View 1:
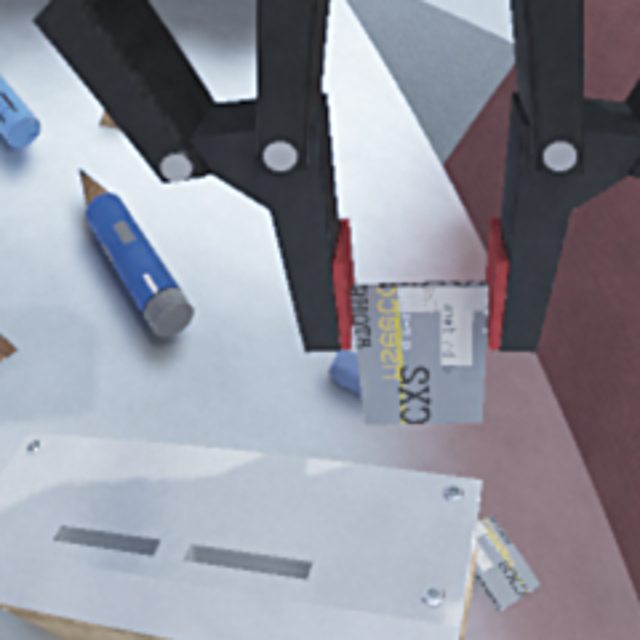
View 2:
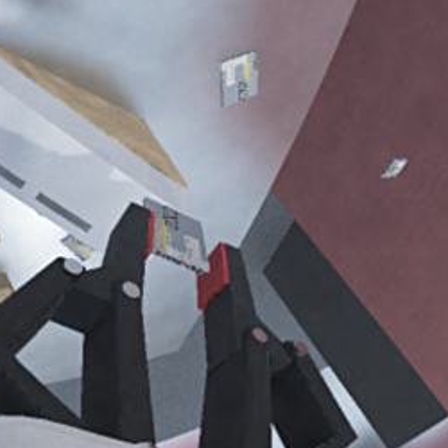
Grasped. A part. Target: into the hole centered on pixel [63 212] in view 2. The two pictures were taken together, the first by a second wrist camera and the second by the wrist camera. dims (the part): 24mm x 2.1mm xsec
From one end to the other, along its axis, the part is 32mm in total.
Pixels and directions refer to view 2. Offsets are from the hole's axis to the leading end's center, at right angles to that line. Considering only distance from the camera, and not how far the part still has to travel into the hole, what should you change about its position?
Move it farther from the camera
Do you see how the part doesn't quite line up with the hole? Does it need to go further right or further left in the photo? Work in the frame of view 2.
It needs to go further left.
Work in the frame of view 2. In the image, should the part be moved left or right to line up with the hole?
Left
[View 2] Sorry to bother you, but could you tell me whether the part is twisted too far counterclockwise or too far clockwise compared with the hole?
Counterclockwise
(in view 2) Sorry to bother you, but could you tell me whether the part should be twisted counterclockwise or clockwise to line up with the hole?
Clockwise
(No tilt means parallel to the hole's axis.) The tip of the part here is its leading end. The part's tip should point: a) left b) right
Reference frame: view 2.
a
